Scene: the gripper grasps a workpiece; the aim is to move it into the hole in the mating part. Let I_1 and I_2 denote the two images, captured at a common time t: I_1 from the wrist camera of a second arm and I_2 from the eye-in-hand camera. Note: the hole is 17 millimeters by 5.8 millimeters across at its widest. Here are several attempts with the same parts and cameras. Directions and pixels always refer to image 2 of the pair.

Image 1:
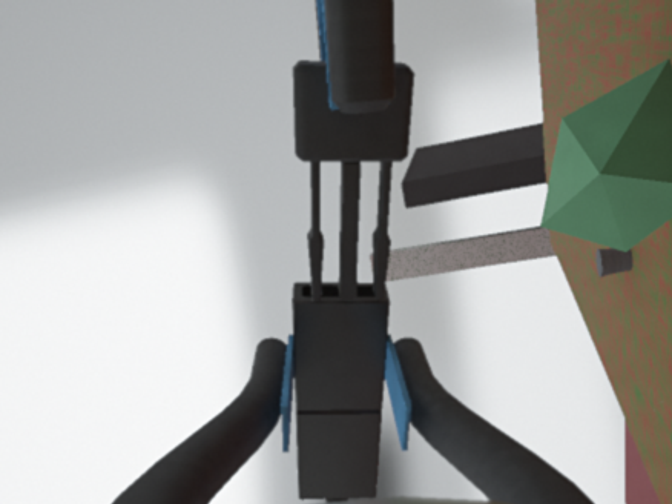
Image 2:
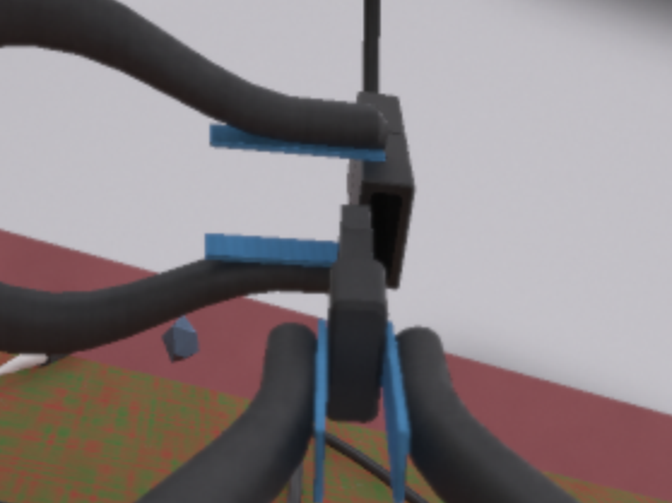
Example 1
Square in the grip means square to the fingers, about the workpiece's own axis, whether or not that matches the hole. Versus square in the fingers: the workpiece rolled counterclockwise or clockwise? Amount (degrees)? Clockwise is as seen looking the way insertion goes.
1.5 degrees clockwise

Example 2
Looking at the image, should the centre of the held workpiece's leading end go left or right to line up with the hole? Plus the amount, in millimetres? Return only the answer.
5.3 mm right

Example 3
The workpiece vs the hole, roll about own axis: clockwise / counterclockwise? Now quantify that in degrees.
3.0 degrees counterclockwise

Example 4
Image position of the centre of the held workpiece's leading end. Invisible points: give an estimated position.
[352, 243]

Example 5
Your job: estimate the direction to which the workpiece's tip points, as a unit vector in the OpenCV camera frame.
[-0.05, -0.53, 0.84]

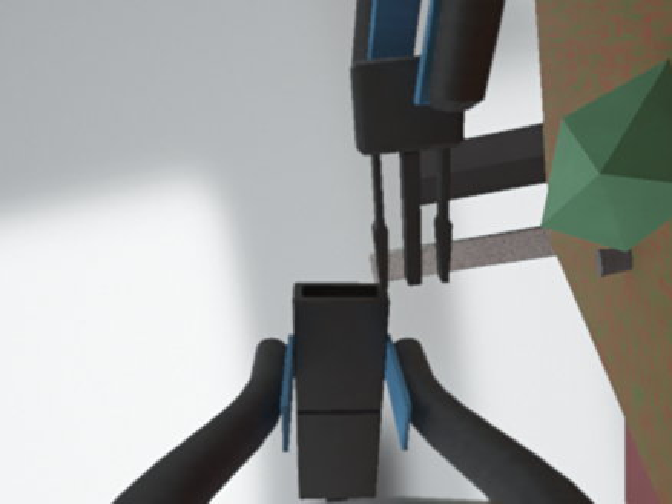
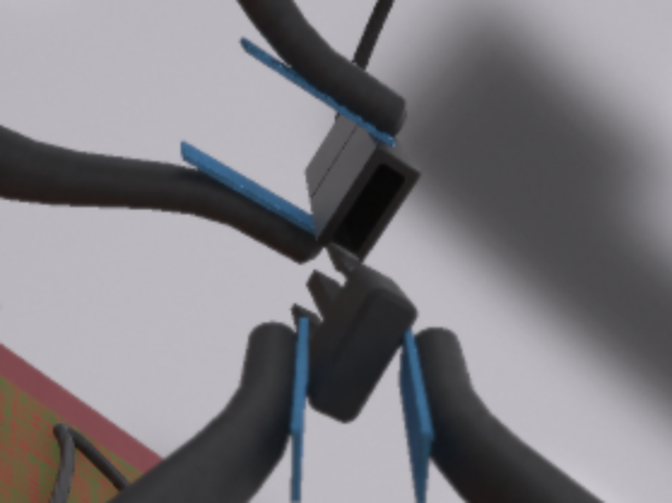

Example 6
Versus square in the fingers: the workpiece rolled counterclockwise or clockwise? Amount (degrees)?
28.2 degrees clockwise

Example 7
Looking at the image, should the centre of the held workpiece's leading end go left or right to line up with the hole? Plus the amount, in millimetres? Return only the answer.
11.8 mm right

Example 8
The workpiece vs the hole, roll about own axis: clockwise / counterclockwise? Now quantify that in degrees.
2.0 degrees counterclockwise

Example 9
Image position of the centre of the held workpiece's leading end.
[321, 282]

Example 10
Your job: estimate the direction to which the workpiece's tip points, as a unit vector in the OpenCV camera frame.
[-0.21, -0.35, 0.91]

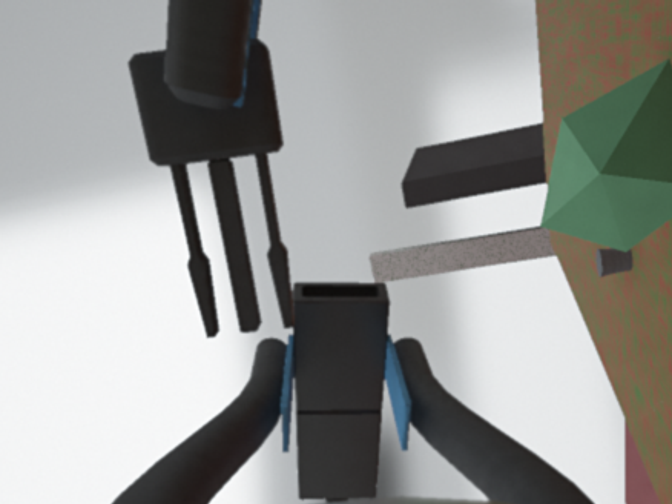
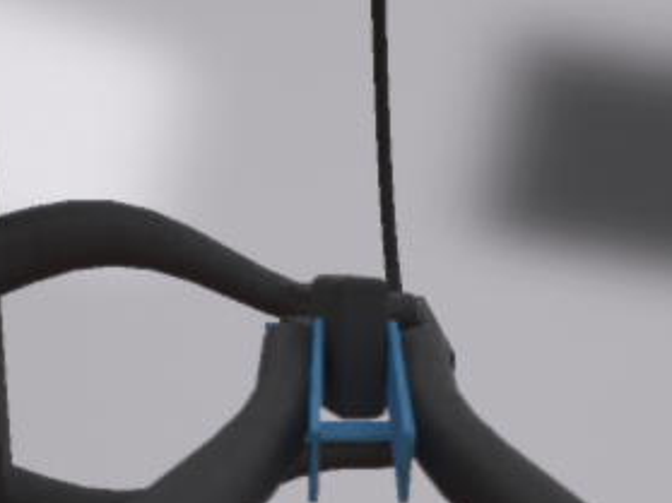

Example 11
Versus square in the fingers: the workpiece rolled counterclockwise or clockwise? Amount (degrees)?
1.1 degrees counterclockwise

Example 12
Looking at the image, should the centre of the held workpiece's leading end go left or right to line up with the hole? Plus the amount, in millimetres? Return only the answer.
23.6 mm right

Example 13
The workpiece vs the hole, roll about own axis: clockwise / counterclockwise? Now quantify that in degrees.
0.0 degrees

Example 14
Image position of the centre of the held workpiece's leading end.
[292, 324]

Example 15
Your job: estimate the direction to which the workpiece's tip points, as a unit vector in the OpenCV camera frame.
[-0.34, -0.14, 0.93]
